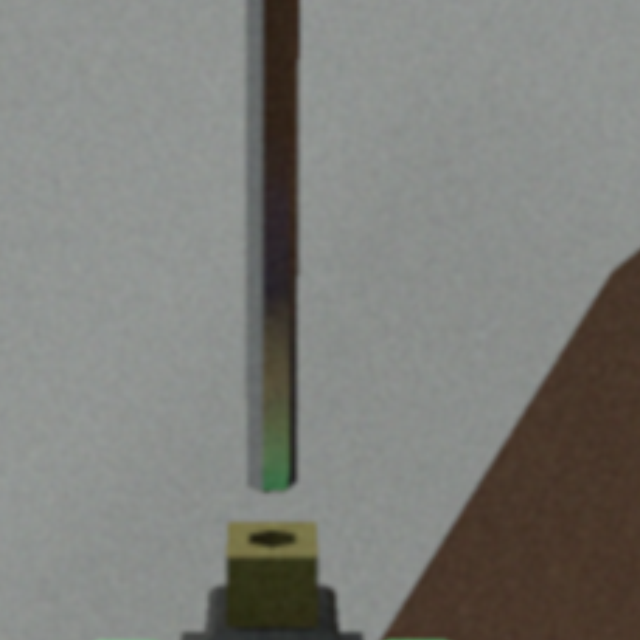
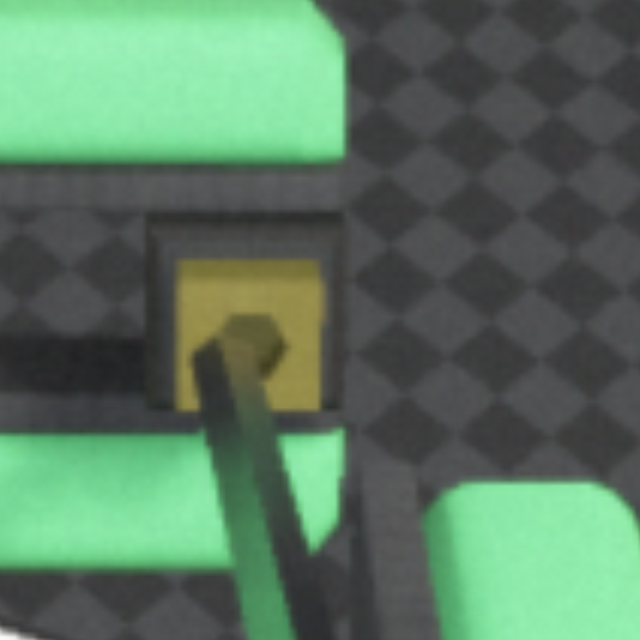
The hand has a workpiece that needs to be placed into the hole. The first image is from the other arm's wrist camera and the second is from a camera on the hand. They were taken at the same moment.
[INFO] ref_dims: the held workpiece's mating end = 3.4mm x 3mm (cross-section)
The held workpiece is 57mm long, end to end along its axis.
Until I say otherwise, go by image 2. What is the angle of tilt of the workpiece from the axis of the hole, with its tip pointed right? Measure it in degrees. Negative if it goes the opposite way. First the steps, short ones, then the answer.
Tip at (223, 367)
30 mm back along its center line: (269, 553)
If it were straight, that would be at (244, 552)
The difference has a component of 24.6 px right
At about 26.42 px/mm, that's 24.6 / 26.42 = 0.9 mm
Its back end leans asin(0.9 / 30) = 2° that way, so its tip points left
Answer: -2

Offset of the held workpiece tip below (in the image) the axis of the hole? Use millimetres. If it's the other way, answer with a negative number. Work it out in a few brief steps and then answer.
Tip at (223, 367), hole at (249, 346)
Gap along the axis ≈ 4.2 mm
Pushed straight in, it lands at (221, 346)
Its miss has a component of 0.7 px up in the image
Scale that way ≈ 20.8 px/mm
Offset = 0.7 / 20.8 = 0.0 mm
Answer: 0.0

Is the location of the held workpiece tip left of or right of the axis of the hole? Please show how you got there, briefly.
Tip at (223, 367), hole at (249, 346)
Gap along the axis ≈ 4.2 mm
Pushed straight in, it lands at (221, 346)
Its miss has a component of 28.6 px left
Scale that way ≈ 21.34 px/mm
Offset = 28.6 / 21.34 = 1.3 mm
Answer: left

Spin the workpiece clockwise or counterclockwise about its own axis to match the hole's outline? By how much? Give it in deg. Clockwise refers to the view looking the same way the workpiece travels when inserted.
counterclockwise, 20°
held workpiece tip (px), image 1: (271, 486)
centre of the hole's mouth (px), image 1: (272, 538)
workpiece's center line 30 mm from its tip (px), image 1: (272, 15)
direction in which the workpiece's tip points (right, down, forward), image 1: [0.00, 0.95, 0.32]
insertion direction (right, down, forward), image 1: [0.00, 0.94, 0.35]
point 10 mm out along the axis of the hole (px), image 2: (257, 398)
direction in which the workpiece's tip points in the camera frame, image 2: [-0.04, -0.20, 0.98]
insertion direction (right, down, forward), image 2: [-0.01, -0.19, 0.98]
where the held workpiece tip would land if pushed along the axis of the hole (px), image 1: (271, 545)
